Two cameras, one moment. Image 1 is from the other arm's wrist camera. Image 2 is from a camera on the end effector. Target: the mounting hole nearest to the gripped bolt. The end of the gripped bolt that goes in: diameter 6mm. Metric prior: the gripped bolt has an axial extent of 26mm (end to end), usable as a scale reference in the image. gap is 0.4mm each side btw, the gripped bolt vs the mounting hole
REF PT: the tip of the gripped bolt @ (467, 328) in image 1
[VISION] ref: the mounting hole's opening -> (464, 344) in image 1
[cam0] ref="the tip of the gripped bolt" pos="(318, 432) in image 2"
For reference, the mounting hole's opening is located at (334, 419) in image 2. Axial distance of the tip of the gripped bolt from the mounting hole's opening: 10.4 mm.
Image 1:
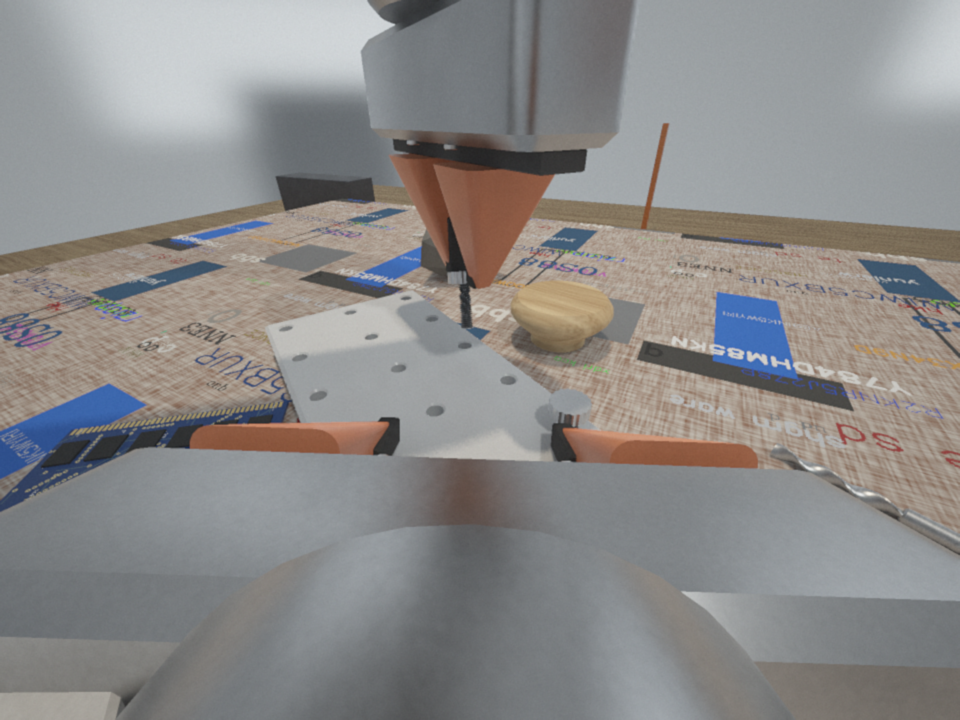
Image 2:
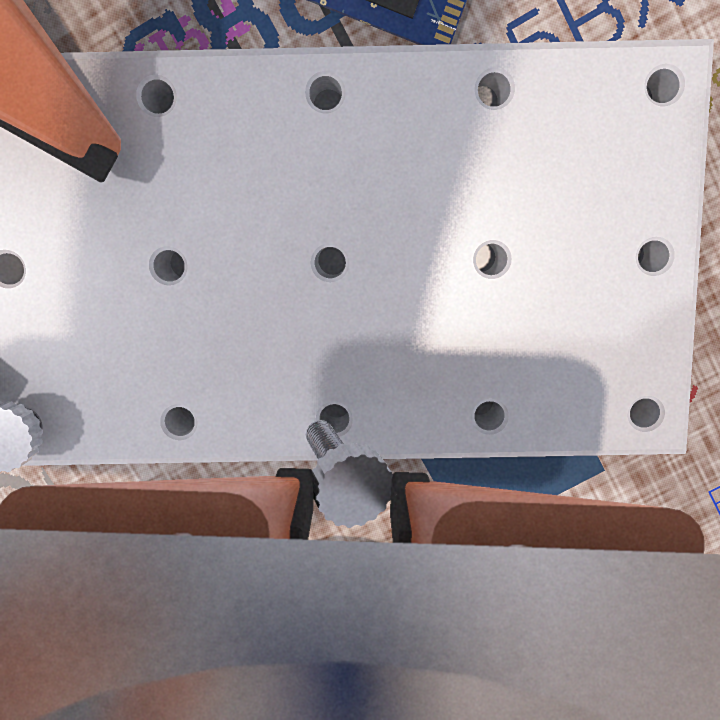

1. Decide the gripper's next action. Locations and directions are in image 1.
Tilt the gripped bolt's tail end 20° nearer to the camera, pivoting on its leading end. Shift the gripped bolt 1.4 mm to the left and 2.5 mm further from the camera. Then slide it straight in.
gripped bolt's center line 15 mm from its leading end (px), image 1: (465, 295)
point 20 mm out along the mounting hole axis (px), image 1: (463, 307)
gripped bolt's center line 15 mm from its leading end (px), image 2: (338, 464)
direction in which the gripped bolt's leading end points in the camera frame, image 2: [-0.31, -0.31, 0.90]
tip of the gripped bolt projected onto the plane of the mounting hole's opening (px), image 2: (321, 419)
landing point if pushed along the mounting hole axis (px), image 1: (467, 347)
